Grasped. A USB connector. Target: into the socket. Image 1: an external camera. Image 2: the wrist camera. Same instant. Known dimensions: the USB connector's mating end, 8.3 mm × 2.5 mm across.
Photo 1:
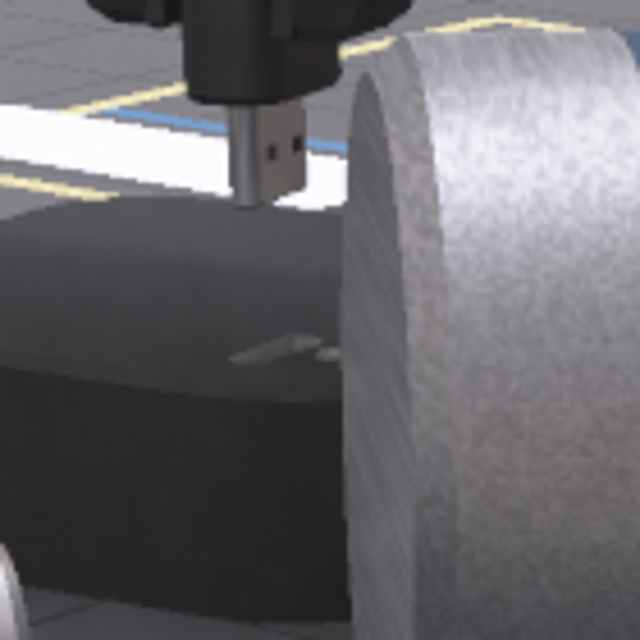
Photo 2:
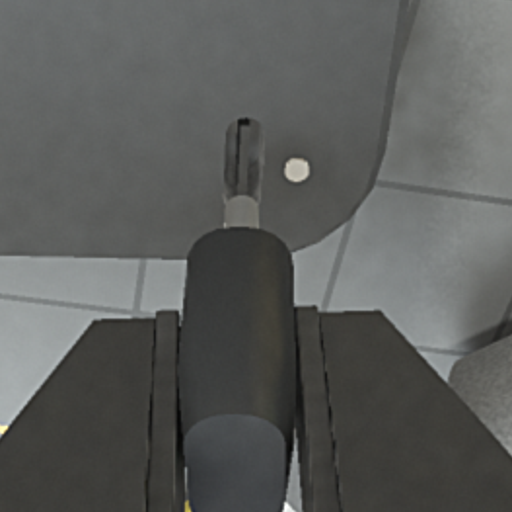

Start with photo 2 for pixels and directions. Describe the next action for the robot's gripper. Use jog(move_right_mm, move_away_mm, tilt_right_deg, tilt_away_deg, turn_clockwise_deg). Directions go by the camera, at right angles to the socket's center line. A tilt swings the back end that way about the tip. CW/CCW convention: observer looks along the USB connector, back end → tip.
jog(0.3, 0.0, 2, 0, 4)
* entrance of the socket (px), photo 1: (277, 349)
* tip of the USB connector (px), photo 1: (270, 197)
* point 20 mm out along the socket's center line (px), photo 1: (272, 49)
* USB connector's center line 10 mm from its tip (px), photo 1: (262, 45)
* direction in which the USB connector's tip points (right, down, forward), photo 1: [0.02, 0.93, 0.37]
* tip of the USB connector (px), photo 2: (242, 240)
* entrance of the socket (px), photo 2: (243, 167)
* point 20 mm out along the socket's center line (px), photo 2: (250, 322)
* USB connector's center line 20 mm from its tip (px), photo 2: (237, 426)
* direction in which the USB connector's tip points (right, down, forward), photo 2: [0.02, -0.71, 0.70]
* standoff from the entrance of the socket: 10.2 mm
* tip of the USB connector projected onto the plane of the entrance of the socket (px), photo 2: (239, 167)
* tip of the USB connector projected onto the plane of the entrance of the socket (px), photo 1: (272, 349)

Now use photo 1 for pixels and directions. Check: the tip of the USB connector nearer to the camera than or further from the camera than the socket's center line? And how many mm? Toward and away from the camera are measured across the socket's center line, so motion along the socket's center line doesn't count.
further, 0.2 mm

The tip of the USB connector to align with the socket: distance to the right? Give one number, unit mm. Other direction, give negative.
0.3
